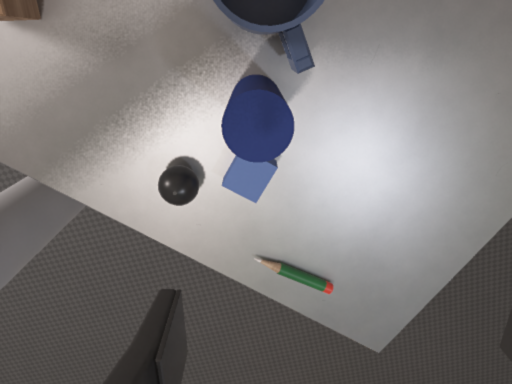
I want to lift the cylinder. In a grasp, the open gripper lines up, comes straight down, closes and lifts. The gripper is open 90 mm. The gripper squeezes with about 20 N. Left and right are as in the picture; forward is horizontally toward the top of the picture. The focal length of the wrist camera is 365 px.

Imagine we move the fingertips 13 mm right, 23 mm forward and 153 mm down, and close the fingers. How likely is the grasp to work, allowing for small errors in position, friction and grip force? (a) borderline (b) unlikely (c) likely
b

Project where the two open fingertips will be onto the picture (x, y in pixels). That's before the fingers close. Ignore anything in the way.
(243, 123) and (383, 122)

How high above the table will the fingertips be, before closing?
80 mm
